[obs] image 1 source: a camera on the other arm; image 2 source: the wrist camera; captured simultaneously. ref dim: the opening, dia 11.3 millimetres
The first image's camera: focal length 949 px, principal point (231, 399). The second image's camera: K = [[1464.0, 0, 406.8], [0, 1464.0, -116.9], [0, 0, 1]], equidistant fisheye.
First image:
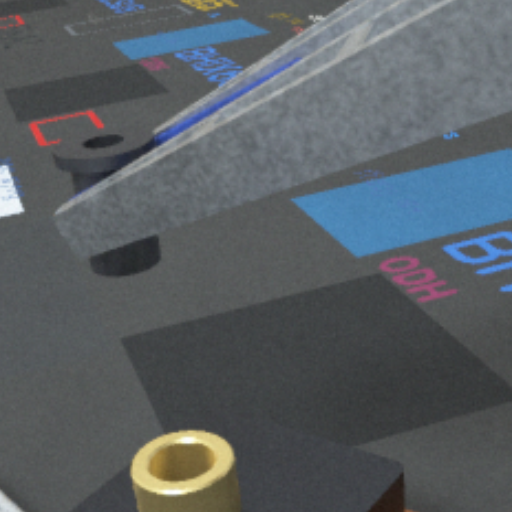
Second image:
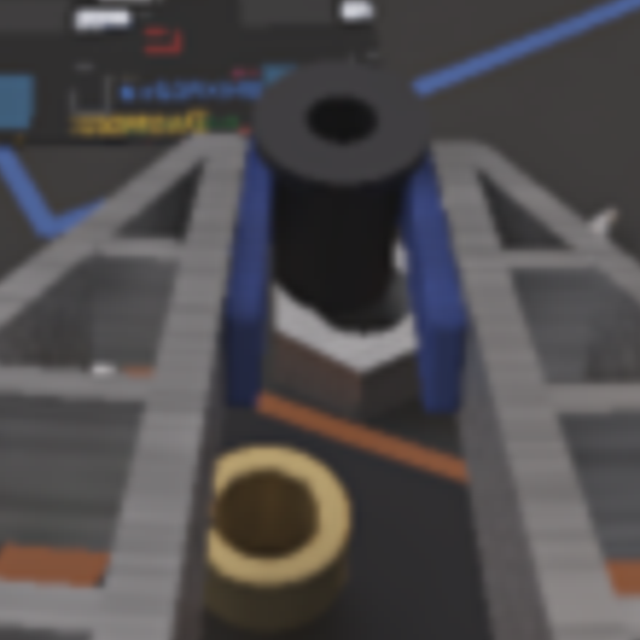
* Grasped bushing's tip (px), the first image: (126, 261)
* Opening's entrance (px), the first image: (181, 459)
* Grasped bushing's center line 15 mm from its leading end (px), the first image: (108, 167)
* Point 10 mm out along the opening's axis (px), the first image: (172, 409)
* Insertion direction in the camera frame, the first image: [0.12, 0.84, 0.53]
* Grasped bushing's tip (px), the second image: (334, 269)
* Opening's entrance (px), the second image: (266, 511)
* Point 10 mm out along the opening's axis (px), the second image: (266, 460)
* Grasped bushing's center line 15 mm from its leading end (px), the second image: (340, 152)
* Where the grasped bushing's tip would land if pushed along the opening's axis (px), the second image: (324, 469)
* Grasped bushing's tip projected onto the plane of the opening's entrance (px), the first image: (160, 437)
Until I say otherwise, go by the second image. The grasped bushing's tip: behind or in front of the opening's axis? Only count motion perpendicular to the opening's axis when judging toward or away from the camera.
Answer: Behind
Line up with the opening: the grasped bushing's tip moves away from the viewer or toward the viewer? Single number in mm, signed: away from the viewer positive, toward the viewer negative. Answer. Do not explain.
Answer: -5.7
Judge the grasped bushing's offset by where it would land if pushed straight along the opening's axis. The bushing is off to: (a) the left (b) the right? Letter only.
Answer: b
